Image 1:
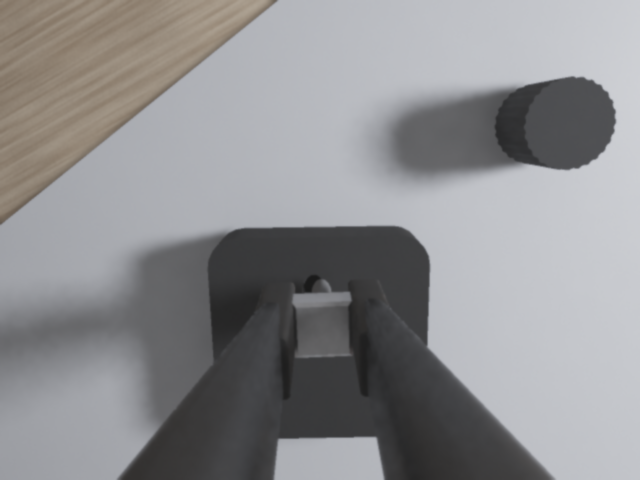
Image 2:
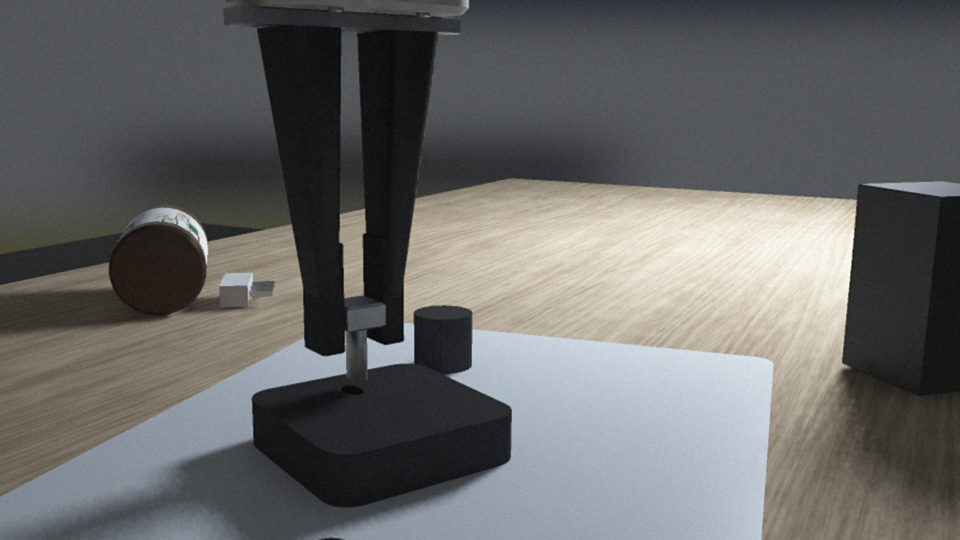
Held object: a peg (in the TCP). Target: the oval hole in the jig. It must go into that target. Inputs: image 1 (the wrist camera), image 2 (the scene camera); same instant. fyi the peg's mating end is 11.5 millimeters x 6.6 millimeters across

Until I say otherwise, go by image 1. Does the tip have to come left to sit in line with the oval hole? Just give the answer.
yes

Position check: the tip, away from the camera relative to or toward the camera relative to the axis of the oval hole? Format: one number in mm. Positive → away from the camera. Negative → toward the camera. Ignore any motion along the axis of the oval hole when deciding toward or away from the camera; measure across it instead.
0

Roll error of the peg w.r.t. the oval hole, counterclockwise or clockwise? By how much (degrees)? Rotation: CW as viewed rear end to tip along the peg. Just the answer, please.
1.3 deg counterclockwise
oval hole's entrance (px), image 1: (313, 292)
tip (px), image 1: (321, 295)
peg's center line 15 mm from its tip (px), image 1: (322, 312)
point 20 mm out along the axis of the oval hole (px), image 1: (313, 313)
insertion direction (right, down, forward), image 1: [-0.01, -0.22, 0.98]
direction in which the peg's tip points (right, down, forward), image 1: [-0.01, -0.22, 0.98]
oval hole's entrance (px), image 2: (351, 390)
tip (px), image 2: (357, 376)
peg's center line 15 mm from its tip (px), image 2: (356, 338)
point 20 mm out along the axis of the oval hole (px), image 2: (350, 339)
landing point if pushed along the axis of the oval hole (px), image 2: (357, 388)
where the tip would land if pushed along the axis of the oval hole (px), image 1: (321, 291)

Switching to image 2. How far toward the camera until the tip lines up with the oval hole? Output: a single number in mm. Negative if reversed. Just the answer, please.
1

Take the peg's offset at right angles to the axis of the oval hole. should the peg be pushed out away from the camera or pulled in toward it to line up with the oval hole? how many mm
pulled in toward the camera, 1 mm
